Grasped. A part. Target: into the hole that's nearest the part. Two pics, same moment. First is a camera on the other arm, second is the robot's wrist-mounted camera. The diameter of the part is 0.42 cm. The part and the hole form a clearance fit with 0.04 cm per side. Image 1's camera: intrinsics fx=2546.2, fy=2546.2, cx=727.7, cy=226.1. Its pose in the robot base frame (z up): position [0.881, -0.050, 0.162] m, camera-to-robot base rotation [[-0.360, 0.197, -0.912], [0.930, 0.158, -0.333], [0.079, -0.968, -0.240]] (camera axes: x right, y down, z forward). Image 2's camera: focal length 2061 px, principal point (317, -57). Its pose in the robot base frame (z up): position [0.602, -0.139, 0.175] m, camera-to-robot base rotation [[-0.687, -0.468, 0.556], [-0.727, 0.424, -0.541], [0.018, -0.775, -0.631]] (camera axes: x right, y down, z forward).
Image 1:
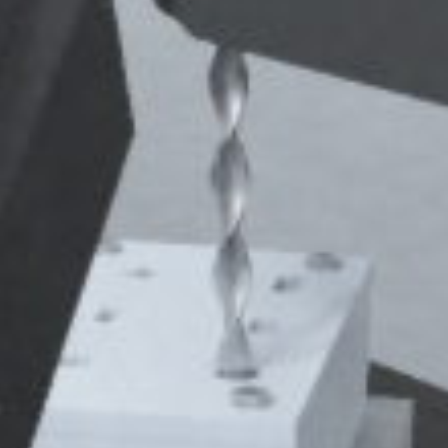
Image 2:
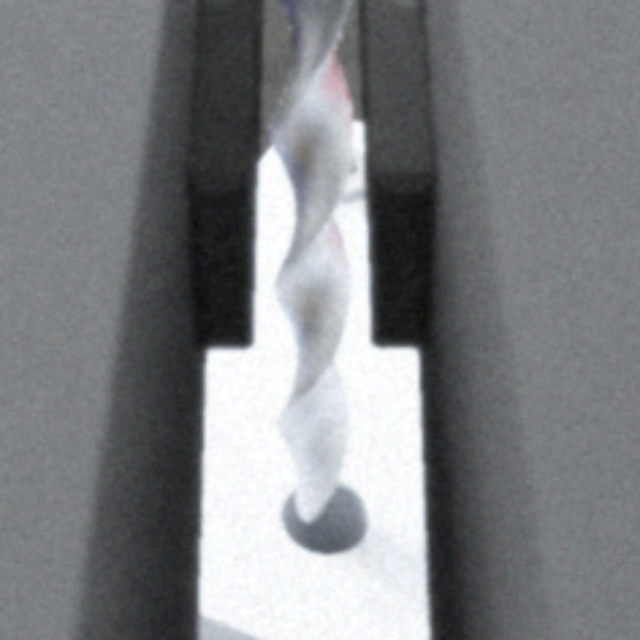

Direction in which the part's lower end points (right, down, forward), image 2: [0.00, 0.81, 0.59]
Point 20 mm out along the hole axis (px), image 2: (334, 279)
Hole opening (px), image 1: (237, 372)
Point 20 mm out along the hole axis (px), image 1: (243, 193)
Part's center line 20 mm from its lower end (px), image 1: (230, 185)
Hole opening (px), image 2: (326, 516)
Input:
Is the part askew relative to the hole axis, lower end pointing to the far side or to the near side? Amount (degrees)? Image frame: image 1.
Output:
2° to the far side
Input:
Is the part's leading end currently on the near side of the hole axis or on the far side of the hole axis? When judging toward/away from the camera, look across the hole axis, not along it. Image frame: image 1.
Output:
Near side
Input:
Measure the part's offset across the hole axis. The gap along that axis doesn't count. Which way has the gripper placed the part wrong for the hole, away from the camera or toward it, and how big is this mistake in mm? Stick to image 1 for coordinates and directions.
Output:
Toward the camera, 0.9 mm.
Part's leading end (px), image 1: (233, 363)
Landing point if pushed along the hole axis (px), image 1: (233, 375)
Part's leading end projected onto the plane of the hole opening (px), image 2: (312, 506)
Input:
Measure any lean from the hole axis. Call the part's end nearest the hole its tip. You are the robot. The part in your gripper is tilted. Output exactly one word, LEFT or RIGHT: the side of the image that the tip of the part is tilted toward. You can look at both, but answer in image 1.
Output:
RIGHT
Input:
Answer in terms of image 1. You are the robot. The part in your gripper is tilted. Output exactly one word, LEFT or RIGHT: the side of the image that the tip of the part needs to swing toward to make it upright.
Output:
LEFT
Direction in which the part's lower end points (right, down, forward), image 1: [-0.04, 0.96, 0.28]
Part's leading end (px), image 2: (313, 492)
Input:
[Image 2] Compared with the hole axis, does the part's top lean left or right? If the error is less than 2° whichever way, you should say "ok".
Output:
ok
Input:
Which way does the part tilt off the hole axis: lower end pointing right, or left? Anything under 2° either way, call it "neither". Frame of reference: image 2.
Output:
neither
